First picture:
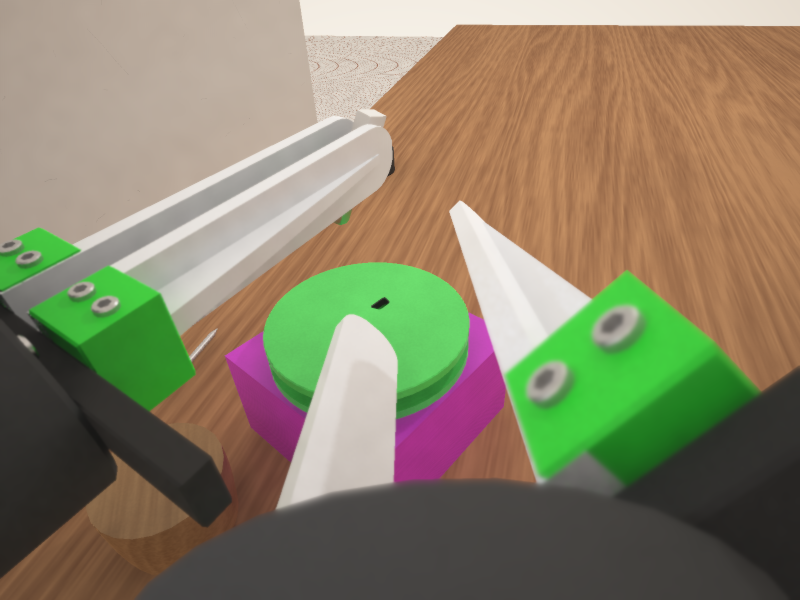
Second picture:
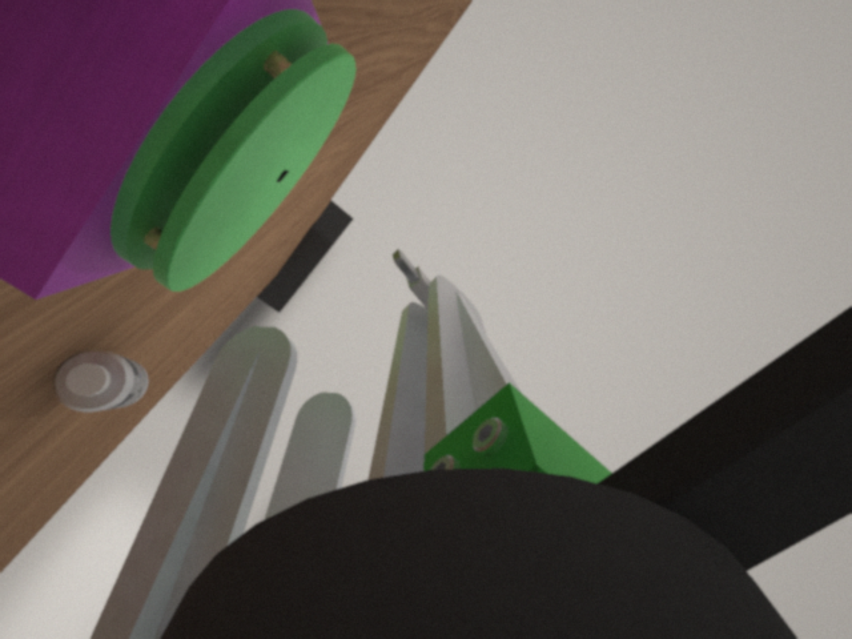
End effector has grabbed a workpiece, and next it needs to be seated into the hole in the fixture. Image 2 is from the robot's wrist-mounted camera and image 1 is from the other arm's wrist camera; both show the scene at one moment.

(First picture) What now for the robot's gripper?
Swing the workpiece's tail end 21.4° left and 2.5° to the near side, pivoting on its tip. Twist it 7.8° clockwise, as seen from its tail end. Shift the workpiece 12 mm right and 4 mm to the far side. Then slide it straight in.
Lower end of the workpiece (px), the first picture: (340, 222)
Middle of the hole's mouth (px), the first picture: (381, 303)
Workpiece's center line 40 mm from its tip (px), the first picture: (371, 114)
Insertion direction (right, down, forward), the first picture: [0.04, 0.79, 0.61]
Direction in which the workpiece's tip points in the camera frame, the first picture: [-0.32, 0.80, 0.51]
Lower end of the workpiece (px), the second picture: (396, 255)
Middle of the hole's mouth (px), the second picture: (282, 176)
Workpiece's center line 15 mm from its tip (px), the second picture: (421, 286)
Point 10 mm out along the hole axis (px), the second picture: (308, 197)
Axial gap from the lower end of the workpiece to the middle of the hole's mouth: 43 mm
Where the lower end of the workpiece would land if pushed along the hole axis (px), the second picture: (283, 161)
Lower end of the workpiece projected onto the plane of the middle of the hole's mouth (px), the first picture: (353, 313)
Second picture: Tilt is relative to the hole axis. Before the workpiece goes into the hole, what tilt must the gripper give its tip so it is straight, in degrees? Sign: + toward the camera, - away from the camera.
-19.2°
